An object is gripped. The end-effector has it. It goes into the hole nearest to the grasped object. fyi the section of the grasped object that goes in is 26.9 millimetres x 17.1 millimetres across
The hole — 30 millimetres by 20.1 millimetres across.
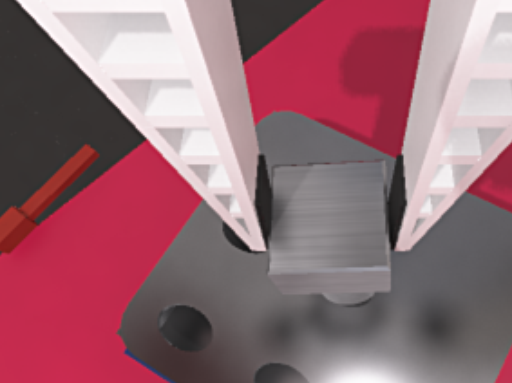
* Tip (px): [348, 287]
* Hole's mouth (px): [343, 284]
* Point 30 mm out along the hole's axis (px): [341, 266]
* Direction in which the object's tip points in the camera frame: [0.10, 0.35, 0.93]
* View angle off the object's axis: 15.4°
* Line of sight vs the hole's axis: 15.0°
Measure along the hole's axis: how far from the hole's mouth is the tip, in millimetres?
Can't tell exactly at this size: roughly 0 to 15 mm. A closer look would help.
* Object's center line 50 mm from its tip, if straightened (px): [344, 254]
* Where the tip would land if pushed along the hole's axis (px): [348, 287]
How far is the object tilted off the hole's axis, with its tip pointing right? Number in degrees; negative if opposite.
2.5
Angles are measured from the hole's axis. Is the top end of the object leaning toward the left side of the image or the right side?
Left side
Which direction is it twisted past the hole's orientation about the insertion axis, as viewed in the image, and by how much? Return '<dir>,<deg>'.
counterclockwise,30.4
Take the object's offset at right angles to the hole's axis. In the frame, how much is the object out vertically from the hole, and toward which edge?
1.8 mm, toward the bottom edge
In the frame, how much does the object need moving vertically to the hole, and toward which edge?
1.8 mm, toward the top edge
